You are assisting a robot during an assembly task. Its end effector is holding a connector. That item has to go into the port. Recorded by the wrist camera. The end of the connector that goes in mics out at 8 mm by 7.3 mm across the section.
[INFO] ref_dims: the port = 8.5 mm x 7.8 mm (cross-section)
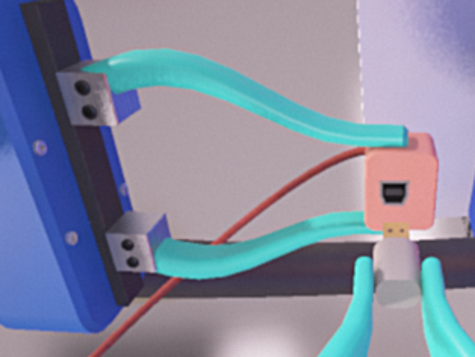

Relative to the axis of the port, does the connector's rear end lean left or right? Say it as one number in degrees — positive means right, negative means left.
0.0

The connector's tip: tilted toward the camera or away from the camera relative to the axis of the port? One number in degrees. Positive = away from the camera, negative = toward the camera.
0.0

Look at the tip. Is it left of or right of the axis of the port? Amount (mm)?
left, 0.1 mm
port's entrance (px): [393, 193]
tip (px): [395, 232]
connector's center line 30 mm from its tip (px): [397, 286]
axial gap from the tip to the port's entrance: 26.1 mm
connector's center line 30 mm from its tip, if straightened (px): [397, 286]
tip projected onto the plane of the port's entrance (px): [393, 196]
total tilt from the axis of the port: 0.0°
